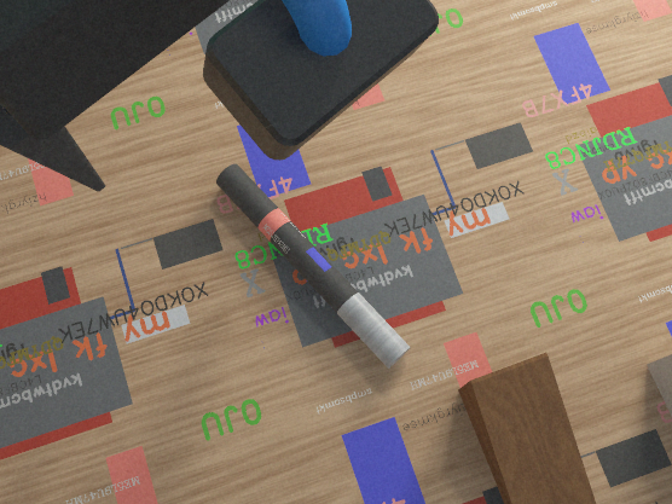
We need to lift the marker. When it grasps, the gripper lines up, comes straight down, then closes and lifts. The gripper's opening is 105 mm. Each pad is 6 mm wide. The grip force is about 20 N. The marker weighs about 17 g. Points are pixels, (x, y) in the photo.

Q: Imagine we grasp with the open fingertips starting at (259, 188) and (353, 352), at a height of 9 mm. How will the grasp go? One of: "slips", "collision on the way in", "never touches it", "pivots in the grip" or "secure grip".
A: collision on the way in
